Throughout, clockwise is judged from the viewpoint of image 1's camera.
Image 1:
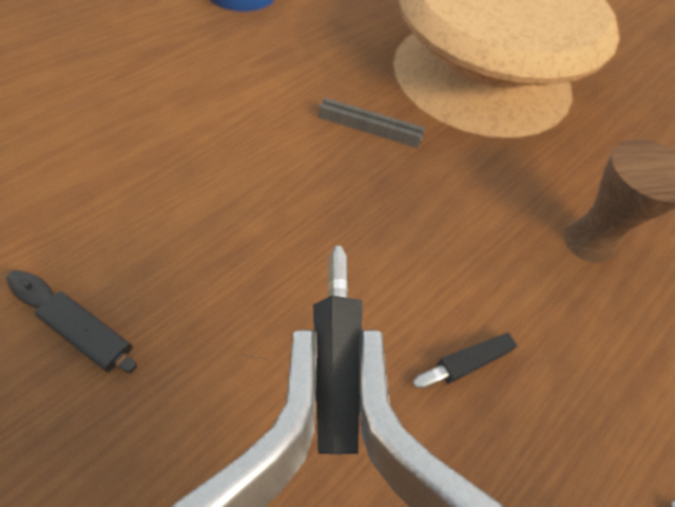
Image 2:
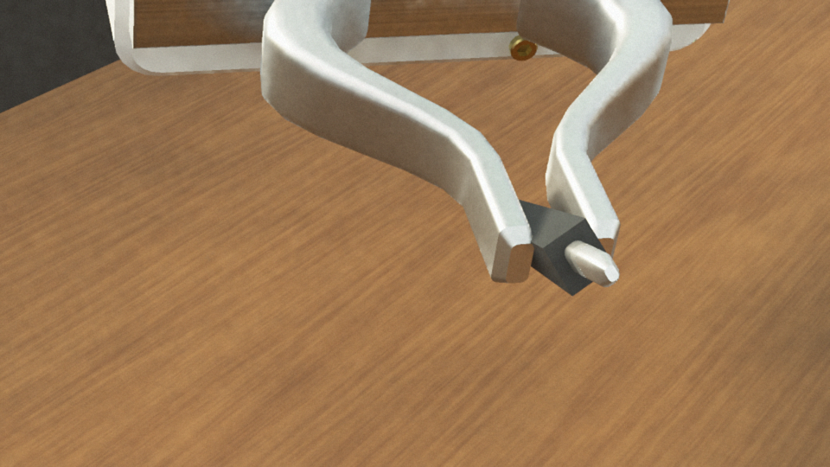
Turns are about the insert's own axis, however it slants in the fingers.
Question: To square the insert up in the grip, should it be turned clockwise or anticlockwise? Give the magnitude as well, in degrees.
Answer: 31 degrees anticlockwise
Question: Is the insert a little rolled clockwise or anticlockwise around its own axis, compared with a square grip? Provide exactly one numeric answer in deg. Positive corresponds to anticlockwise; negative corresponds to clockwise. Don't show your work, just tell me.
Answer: -31
